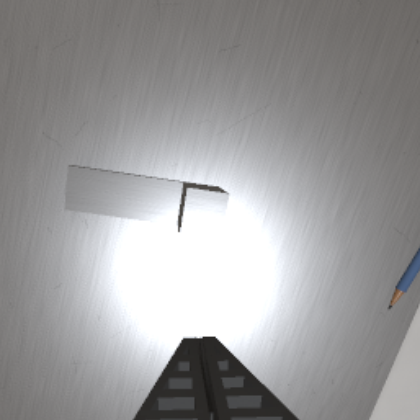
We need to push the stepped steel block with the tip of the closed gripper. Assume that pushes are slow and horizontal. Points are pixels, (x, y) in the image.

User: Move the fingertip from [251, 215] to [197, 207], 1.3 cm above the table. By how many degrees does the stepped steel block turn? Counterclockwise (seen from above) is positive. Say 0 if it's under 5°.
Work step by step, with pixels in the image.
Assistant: In the image, it goes mostly left.
The center of mass is at [170, 204].
The push's line passes through the center of mass.
Pushing left, through the center of mass, slides it with almost no turn.
Answer: 0
